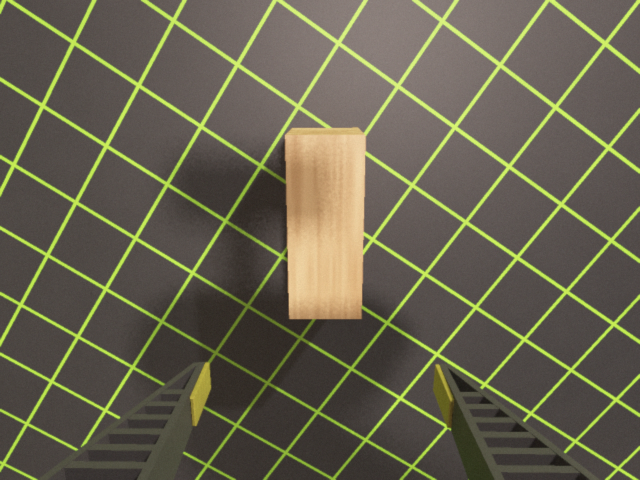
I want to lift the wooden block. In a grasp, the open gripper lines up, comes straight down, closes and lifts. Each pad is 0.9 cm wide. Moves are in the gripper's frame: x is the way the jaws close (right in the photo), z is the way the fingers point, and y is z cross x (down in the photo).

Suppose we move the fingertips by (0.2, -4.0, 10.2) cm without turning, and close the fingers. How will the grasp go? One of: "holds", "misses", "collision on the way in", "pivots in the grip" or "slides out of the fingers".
holds

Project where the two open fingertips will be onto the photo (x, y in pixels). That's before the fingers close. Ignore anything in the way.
(255, 186) and (397, 187)

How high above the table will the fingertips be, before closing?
1.5 cm

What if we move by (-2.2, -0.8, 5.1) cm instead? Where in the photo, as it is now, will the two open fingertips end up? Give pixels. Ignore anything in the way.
(182, 289) and (352, 290)

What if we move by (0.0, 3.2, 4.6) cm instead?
(239, 382) and (404, 384)

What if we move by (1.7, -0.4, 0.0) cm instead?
(263, 365) and (488, 367)

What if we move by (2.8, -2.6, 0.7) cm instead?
(300, 288) and (524, 290)

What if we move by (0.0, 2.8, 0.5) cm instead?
(218, 440) and (424, 442)

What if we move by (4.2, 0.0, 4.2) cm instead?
(340, 317) and (517, 319)

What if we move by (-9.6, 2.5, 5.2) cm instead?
(17, 357) and (178, 358)
